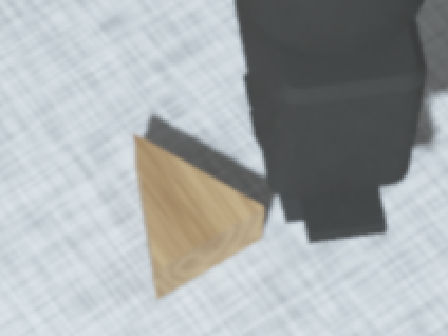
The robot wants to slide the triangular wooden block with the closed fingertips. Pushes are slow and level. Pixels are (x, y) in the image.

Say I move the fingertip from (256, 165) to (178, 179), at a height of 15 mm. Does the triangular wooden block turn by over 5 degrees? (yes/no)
yes
